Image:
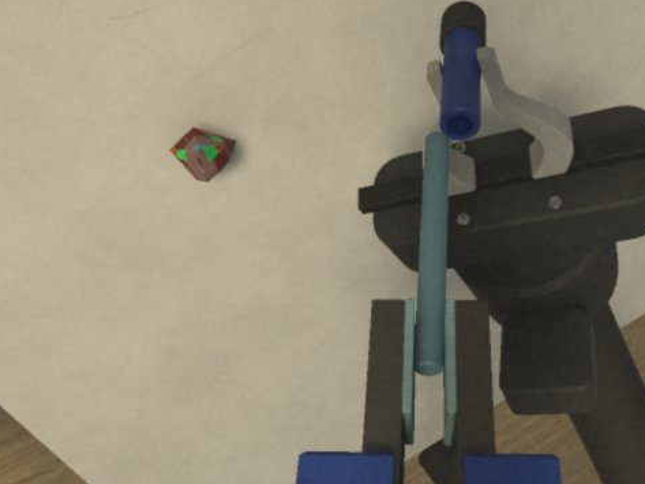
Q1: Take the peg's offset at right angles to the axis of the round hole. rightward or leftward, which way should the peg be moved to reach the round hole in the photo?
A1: rightward

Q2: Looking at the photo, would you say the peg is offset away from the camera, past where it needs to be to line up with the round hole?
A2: Yes

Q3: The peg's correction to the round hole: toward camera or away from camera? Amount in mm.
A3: Toward camera, 4.7 mm.

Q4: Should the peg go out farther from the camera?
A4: No
